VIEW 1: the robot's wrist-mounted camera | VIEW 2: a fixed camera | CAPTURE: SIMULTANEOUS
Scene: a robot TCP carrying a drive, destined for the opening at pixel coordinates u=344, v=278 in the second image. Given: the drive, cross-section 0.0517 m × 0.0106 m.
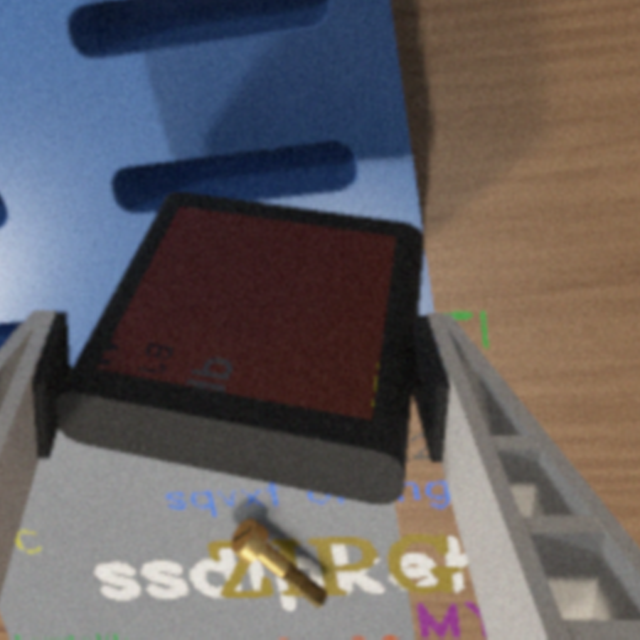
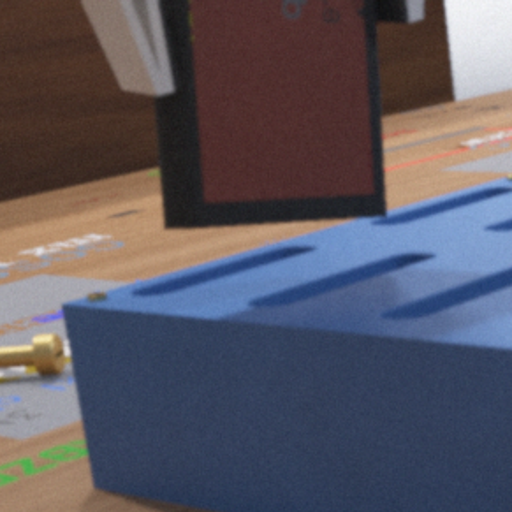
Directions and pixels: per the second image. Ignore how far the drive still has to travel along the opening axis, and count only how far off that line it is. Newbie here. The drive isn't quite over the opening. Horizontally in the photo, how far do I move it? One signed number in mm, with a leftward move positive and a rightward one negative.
-12.1 mm
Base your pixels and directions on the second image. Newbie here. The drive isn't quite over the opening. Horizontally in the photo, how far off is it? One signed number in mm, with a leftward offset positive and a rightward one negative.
+12.1 mm
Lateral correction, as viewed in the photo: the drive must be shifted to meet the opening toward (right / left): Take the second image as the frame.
Right
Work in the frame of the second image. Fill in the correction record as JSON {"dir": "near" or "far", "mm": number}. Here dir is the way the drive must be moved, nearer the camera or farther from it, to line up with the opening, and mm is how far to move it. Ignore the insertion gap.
{"dir": "far", "mm": 5.4}
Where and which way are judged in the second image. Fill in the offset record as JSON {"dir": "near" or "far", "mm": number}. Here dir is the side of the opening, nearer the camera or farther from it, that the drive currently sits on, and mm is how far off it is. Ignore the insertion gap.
{"dir": "near", "mm": 5.4}
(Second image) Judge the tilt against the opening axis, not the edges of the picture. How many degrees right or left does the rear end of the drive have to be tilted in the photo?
4° left.
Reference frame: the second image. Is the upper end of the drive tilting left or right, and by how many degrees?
Right, 4 degrees
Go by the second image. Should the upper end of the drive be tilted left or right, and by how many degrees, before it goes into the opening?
Left, 4 degrees
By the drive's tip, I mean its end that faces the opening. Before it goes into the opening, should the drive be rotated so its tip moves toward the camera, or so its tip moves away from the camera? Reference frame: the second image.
It should be rotated so its tip moves away from the camera.
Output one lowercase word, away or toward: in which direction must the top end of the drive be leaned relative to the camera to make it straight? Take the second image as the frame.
toward
